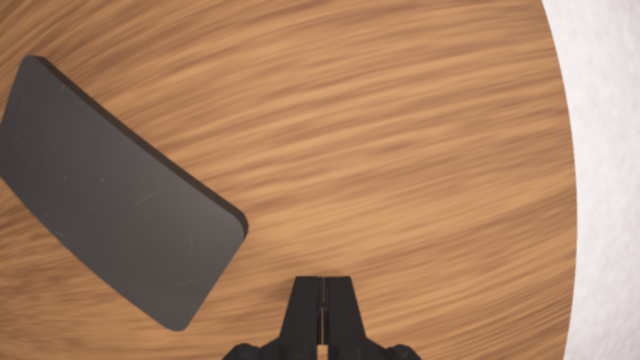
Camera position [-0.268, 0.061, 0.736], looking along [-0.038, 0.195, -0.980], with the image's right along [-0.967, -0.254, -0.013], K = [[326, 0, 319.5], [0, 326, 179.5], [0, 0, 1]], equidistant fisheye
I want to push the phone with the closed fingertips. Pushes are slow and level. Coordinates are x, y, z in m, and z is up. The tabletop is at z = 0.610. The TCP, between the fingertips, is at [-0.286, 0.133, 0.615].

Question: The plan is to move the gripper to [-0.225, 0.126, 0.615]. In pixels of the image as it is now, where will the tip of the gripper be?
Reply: [188, 241]

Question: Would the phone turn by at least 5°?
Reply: No.
